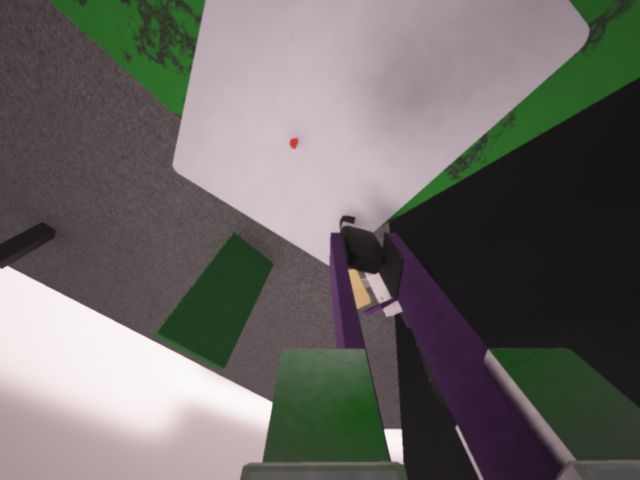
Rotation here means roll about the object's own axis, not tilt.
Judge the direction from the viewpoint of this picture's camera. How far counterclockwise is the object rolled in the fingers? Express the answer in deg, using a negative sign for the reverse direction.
-15.7

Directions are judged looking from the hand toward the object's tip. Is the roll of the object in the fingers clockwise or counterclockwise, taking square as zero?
clockwise

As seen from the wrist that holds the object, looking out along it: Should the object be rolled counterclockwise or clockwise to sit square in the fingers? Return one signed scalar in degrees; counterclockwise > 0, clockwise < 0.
+15.7
